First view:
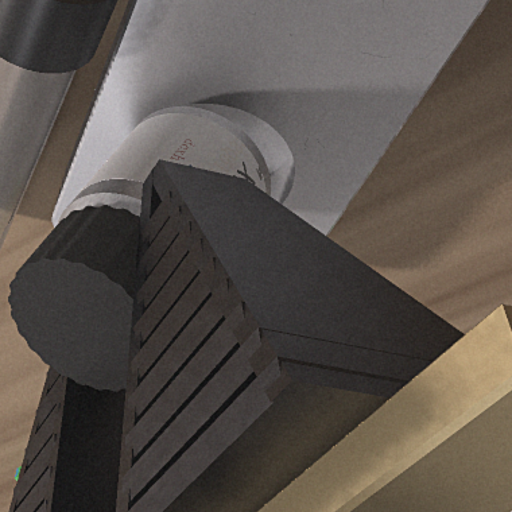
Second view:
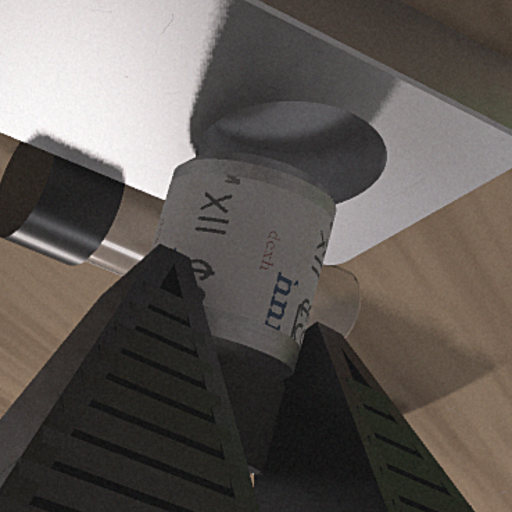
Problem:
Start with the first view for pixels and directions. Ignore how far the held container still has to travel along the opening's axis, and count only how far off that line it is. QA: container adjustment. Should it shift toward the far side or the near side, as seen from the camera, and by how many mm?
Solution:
Far side, 4.2 mm
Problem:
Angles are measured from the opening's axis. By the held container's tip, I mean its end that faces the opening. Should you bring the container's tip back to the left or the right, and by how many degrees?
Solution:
The left, 17°
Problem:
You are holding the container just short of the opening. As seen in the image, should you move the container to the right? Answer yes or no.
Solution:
Yes
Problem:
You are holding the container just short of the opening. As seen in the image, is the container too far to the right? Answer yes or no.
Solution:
No
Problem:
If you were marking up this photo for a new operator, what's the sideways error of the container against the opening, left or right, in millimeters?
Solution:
Left, 0.9 mm
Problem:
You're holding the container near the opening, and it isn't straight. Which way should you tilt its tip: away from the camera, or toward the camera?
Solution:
toward
